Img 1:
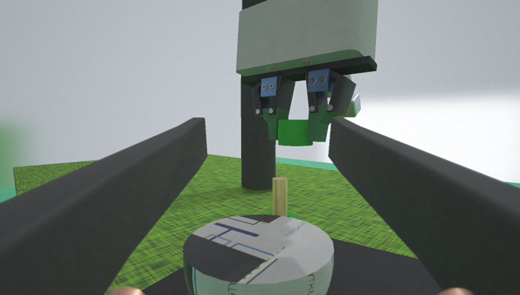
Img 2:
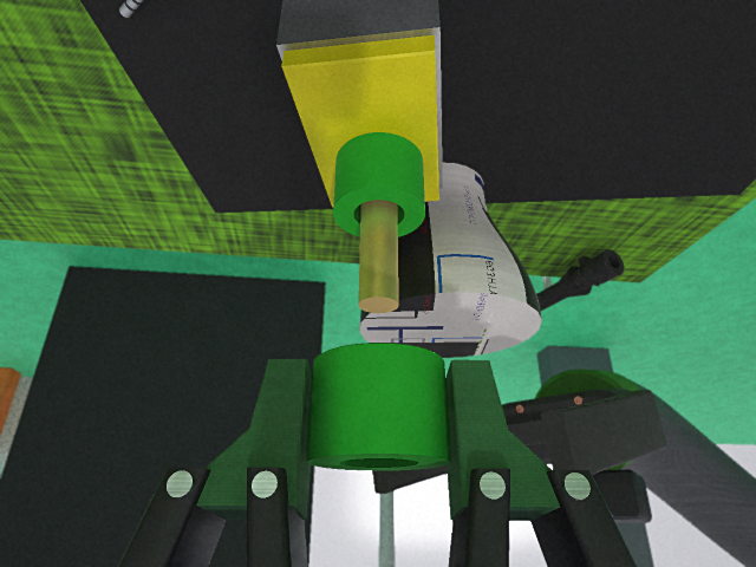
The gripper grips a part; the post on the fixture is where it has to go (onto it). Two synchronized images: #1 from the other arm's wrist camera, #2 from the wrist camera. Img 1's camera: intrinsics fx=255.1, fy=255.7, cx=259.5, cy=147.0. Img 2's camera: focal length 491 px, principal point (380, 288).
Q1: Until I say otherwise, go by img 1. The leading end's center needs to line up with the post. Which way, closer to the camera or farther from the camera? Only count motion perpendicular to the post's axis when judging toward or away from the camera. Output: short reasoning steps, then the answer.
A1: Img 1: leading end at (295, 144), post at (279, 178)
Img 2: leading end at (378, 364), post at (378, 305)
Let g be the gap along the axis, d the offset away from img 1's camera, and s the offset to the right in img 1
s ≈ 13.1 mm
In img 1 it looks 29.5 mm out along the axis: 0.98 g + 0.2 d - 0.01 s = 29.5
In img 2 it looks 13.7 mm out along the axis: 0.91 g - 0.35 d - 0.22 s = 13.7
Solving: g = 26.1 mm, d = 20.4 mm
Final answer: Closer
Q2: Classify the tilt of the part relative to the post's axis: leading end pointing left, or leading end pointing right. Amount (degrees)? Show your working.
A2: Leading end at (295, 144)
20 mm back along its center line: (295, 122)
If it were straight, that would be at (295, 122)
The difference has a component of 0.1 px right
At about 1.15 px/mm, that's 0.1 / 1.15 = 0.1 mm
Its rear end leans asin(0.1 / 20) = 0° that way
Final answer: 0°
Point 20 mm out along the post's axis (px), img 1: (279, 154)
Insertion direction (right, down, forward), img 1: [0.01, 1.00, 0.08]
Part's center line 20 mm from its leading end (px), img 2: (378, 454)
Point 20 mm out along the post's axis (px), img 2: (378, 369)
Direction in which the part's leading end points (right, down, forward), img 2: [0.00, -0.90, 0.44]
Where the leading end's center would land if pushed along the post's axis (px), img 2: (379, 266)
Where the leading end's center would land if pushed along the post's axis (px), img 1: (295, 173)
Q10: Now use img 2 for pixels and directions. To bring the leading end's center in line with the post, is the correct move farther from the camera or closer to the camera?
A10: Farther
